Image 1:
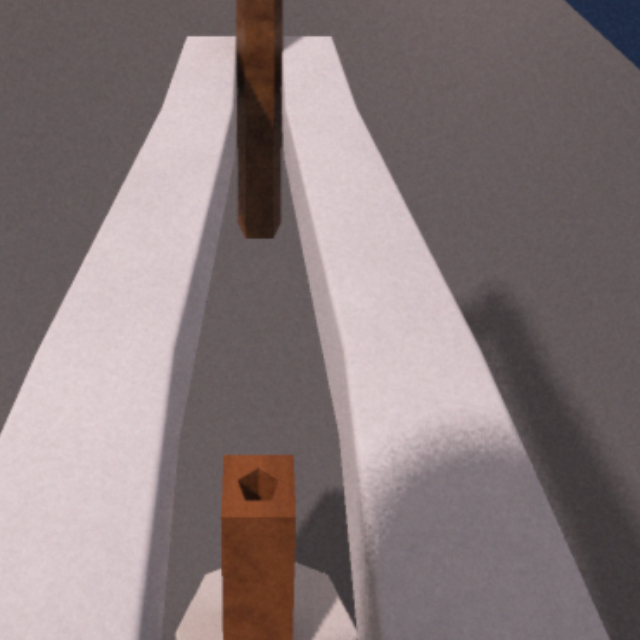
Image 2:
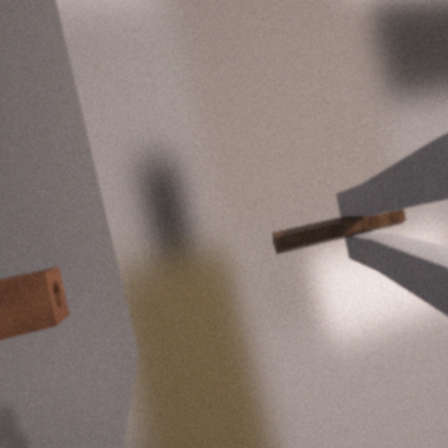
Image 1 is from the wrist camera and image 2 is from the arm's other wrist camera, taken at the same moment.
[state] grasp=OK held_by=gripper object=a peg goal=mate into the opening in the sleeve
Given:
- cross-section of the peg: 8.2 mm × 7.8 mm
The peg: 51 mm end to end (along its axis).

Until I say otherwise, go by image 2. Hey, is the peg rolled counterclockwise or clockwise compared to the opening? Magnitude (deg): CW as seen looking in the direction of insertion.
0°
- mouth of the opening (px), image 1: [258, 485]
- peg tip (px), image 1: [259, 228]
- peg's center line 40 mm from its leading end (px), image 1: [259, 37]
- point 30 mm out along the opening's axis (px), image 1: [259, 379]
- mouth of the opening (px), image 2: [57, 294]
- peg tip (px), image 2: [275, 243]
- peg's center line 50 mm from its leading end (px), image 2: [397, 214]
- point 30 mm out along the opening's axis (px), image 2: [162, 270]
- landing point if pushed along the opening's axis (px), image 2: [57, 294]
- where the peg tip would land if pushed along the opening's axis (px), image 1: [257, 484]
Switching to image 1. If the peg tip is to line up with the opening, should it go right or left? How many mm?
right, 0.2 mm
